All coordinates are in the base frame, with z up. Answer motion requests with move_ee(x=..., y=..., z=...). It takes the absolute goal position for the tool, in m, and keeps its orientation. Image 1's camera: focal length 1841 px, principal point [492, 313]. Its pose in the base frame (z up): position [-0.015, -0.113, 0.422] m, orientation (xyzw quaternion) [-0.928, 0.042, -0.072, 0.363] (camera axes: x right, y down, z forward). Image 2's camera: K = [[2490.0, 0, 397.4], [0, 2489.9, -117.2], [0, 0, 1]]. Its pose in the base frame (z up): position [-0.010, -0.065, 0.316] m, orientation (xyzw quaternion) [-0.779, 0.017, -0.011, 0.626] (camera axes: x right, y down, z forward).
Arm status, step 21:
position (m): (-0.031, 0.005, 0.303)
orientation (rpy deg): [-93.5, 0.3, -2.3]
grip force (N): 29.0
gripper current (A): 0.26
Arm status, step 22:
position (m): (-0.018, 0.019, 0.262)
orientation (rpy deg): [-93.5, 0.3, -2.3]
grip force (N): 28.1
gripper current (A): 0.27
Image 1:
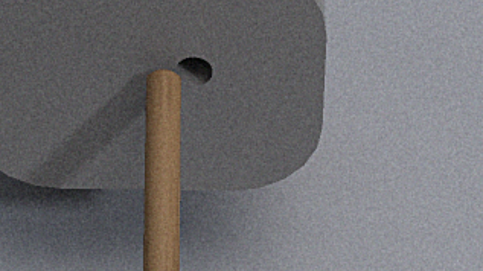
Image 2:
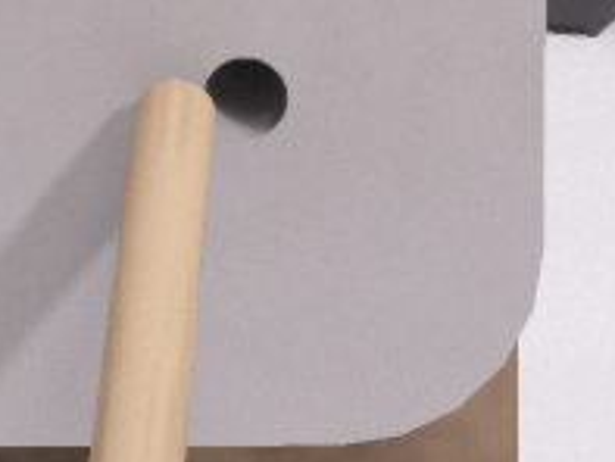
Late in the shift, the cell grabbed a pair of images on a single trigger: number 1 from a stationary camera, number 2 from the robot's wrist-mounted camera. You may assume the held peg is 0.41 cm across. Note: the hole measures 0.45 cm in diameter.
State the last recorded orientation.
[-93.5, 0.3, -2.3]
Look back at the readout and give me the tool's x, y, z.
(-0.018, 0.019, 0.262)
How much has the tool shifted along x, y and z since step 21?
(0.013, 0.014, -0.041)
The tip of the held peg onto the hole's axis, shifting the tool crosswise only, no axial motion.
move_ee(x=-0.014, y=0.019, z=0.262)
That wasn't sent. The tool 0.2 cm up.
move_ee(x=-0.018, y=0.019, z=0.264)
